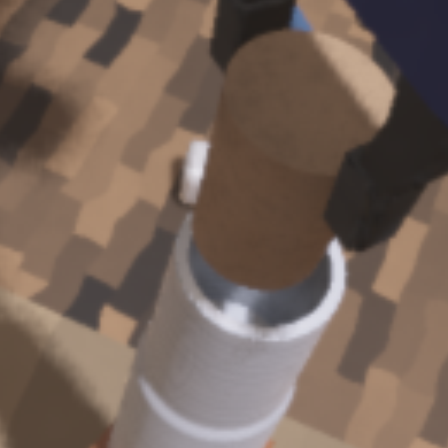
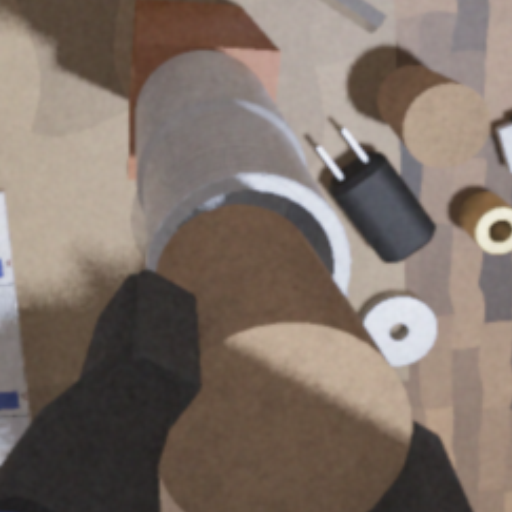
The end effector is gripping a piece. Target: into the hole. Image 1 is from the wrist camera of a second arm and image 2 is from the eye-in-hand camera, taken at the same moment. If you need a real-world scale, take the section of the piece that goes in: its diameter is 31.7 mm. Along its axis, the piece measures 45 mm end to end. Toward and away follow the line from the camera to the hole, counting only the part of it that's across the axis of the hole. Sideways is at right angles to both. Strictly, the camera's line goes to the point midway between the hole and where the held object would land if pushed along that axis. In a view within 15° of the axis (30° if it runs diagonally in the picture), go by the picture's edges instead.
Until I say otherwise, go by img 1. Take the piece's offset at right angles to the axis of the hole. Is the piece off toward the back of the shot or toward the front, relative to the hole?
Toward the back

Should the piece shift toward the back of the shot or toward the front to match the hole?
Toward the front

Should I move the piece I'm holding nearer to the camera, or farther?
I should move it nearer.

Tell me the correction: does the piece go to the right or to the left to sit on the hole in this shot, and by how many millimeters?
To the right, 3.0 millimeters
